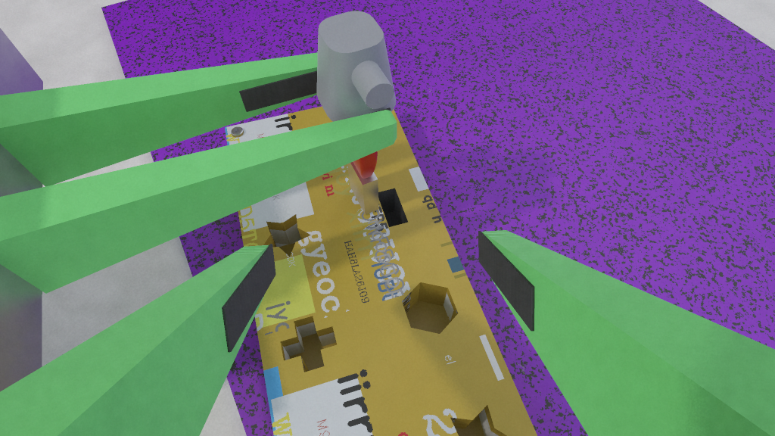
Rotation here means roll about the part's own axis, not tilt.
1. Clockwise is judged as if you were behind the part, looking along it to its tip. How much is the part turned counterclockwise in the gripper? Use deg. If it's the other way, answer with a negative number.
+3
